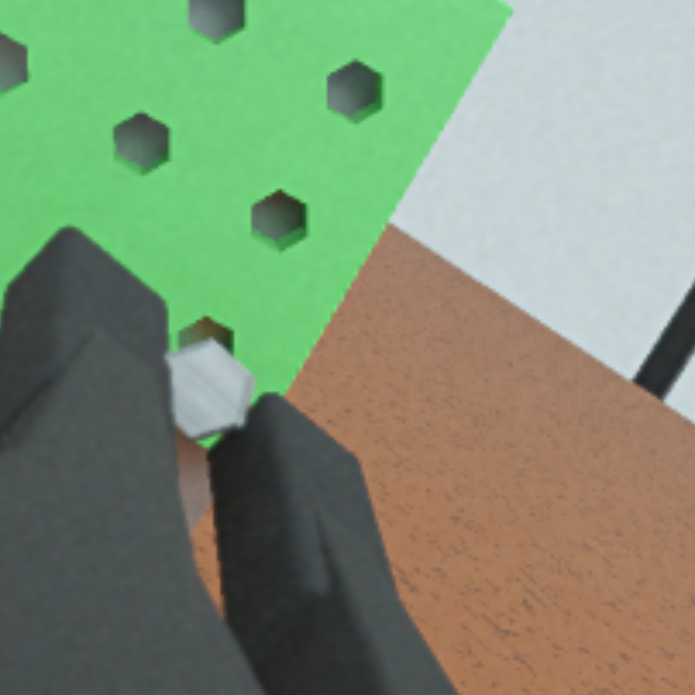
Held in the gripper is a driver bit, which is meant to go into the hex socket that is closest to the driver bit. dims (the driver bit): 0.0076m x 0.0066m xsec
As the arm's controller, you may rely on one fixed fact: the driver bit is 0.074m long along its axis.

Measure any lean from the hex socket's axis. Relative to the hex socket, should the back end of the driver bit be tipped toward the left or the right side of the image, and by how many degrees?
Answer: Toward the right side, 3 degrees
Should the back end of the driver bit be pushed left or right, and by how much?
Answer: Right, 3°
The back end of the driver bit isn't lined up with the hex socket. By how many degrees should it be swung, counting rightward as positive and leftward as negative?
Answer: +3°
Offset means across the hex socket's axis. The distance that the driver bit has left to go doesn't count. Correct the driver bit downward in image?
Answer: Yes
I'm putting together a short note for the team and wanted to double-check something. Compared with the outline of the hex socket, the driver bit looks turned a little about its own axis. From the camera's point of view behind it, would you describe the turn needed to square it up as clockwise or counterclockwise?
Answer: Counterclockwise
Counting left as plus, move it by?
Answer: 2 mm
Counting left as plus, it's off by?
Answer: -2 mm
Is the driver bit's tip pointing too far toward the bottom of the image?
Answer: Yes
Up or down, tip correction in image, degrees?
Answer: Up 16°
